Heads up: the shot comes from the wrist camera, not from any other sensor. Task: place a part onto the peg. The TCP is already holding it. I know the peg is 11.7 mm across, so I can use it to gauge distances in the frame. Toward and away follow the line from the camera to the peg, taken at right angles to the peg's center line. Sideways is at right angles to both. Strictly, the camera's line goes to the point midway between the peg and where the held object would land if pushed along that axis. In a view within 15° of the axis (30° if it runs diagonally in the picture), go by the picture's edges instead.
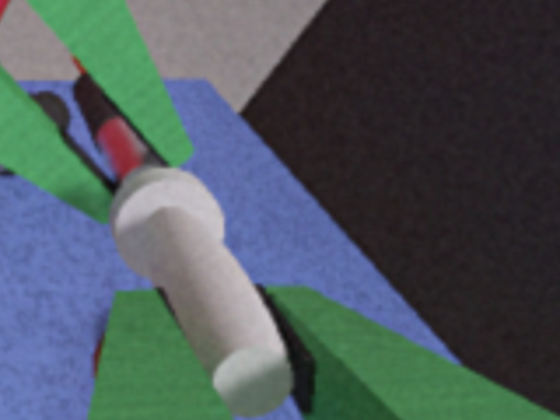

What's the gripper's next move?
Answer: It's lined up and straight, so slide it straight on.
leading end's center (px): [161, 216]
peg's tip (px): [146, 190]
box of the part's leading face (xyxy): [109, 167, 213, 264]
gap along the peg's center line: 16 mm
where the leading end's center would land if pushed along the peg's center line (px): [146, 190]
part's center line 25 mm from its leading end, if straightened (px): [189, 268]
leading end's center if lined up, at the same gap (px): [161, 216]
